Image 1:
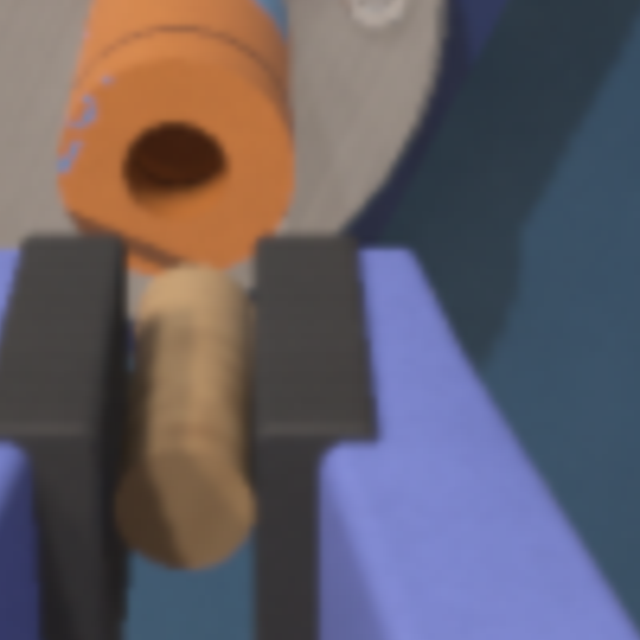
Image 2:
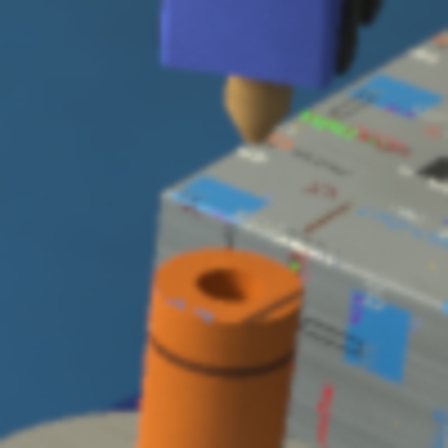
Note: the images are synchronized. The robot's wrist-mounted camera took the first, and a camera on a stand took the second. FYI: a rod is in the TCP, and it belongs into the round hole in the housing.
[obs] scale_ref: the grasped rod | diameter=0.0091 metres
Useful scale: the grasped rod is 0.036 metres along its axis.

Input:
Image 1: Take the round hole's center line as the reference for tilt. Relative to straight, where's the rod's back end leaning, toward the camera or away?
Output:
It's leaning toward the camera.
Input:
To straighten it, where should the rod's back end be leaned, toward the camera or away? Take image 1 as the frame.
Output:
It should be leaned away from the camera.
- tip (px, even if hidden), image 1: [197, 290]
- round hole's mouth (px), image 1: [175, 171]
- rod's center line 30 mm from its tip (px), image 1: [186, 466]
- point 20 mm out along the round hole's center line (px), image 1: [167, 264]
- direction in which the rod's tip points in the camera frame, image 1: [0.00, -0.33, 0.94]
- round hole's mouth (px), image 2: [229, 285]
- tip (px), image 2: [255, 140]
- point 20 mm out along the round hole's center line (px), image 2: [243, 164]
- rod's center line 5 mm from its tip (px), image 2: [258, 108]
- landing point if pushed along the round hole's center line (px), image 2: [239, 278]
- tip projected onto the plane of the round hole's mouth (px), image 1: [203, 181]
